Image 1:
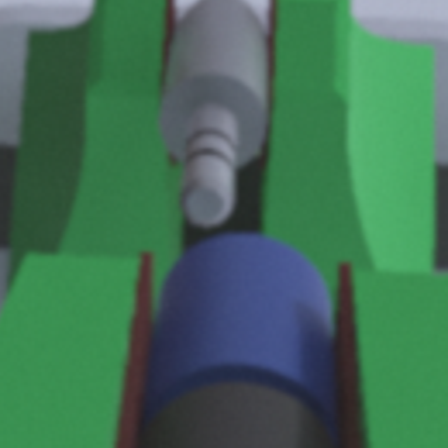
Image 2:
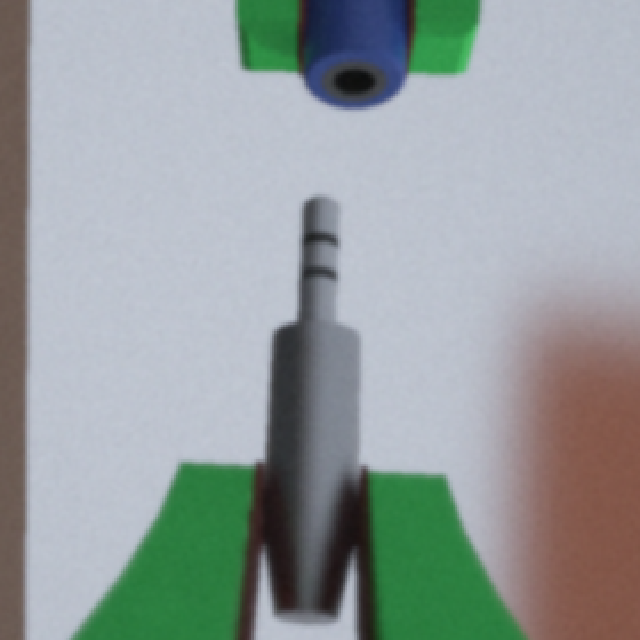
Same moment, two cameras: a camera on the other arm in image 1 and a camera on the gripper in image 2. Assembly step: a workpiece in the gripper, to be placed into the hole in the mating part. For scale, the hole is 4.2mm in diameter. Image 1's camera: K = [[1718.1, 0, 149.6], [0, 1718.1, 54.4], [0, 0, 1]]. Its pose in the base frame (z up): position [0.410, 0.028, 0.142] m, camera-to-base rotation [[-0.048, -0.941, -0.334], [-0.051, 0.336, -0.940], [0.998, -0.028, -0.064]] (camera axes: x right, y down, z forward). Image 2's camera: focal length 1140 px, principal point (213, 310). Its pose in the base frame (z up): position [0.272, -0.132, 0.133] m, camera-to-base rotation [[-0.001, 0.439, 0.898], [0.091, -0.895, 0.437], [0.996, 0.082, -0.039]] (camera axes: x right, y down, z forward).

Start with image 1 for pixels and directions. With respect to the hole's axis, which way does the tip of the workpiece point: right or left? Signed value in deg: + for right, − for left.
0
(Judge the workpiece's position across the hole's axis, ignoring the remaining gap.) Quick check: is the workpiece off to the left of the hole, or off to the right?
It's off to the left.
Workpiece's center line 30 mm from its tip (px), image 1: (219, 49)
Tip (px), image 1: (205, 204)
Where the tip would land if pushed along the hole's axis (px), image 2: (325, 82)
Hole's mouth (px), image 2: (354, 81)
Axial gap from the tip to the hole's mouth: 13.8 mm
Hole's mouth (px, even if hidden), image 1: (243, 309)
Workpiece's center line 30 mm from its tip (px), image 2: (309, 516)
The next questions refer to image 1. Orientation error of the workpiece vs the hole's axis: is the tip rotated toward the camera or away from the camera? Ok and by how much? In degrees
0 degrees
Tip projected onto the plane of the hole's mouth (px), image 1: (195, 304)
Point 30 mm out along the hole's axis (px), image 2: (348, 361)
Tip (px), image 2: (321, 202)
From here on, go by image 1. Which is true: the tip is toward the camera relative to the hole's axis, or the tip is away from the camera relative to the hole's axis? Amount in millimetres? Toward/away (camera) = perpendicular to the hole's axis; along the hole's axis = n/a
Toward, 0.1 mm
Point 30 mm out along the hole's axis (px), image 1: (251, 117)
